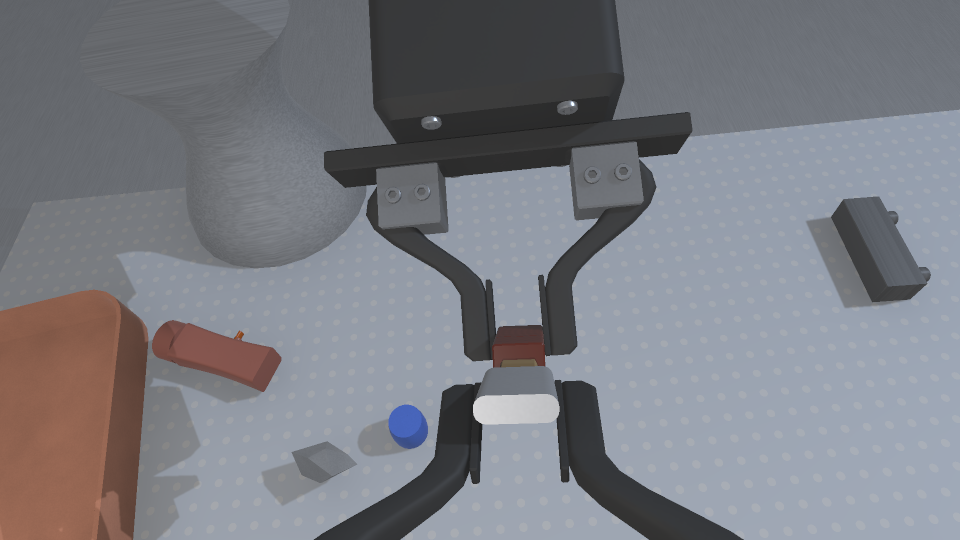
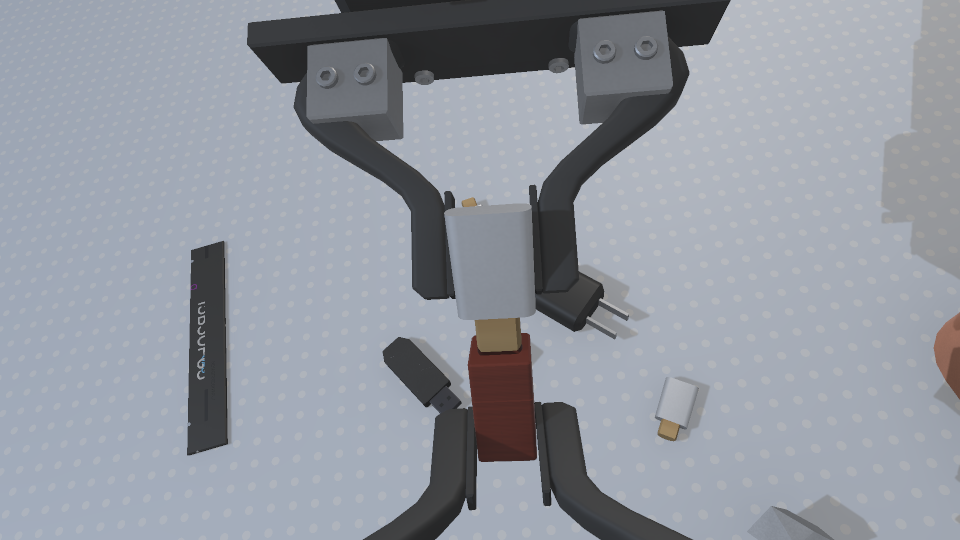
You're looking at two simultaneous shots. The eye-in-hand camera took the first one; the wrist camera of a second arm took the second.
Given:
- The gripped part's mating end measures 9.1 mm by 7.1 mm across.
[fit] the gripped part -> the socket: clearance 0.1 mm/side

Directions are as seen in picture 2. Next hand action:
It's lined up and straight, so guide it straight in.
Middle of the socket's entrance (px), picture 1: (519, 369)
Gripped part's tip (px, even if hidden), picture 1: (519, 369)
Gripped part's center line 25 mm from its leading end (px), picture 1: (516, 403)
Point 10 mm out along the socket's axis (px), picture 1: (518, 380)
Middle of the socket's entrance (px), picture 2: (499, 347)
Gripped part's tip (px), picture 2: (499, 345)
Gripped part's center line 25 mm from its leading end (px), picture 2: (489, 228)
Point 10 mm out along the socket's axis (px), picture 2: (495, 303)
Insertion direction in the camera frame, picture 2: [0.09, 0.92, 0.38]
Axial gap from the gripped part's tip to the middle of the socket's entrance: 0.7 mm
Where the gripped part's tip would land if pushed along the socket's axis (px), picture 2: (499, 347)
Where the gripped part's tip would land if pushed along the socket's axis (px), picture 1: (519, 369)
